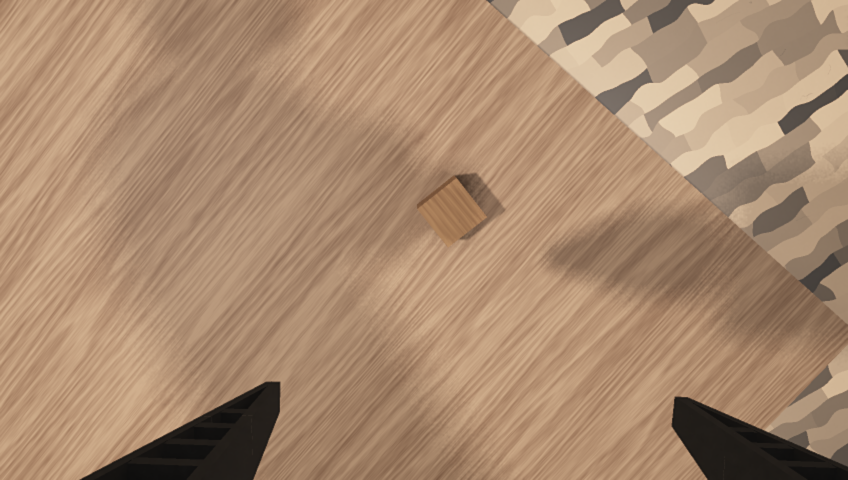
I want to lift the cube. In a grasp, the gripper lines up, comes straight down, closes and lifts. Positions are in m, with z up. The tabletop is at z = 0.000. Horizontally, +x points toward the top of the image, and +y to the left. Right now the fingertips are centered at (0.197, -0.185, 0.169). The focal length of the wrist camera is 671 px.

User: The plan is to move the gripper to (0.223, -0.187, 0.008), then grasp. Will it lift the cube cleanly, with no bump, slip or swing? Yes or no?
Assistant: Yes
